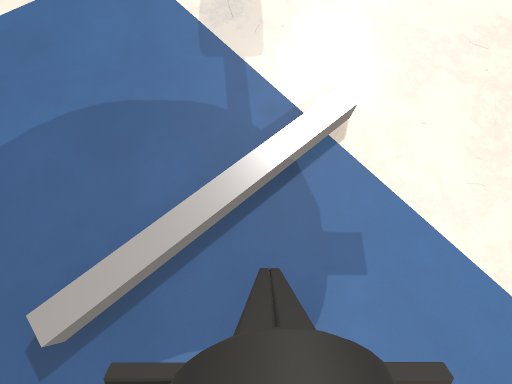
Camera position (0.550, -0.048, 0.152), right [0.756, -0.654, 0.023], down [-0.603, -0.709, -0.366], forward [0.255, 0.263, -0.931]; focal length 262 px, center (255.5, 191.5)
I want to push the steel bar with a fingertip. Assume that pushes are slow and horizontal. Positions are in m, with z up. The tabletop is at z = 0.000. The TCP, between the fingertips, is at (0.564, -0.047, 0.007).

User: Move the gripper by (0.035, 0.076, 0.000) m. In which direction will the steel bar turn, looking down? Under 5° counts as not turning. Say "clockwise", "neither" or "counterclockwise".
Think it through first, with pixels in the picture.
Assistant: The push goes from (269, 273) to (231, 143).
In the picture, it goes mostly up.
The center of mass is at (221, 196).
The push's line passes right of the center of mass.
Pushing up, right of the center of mass, turns it counterclockwise.
Answer: counterclockwise
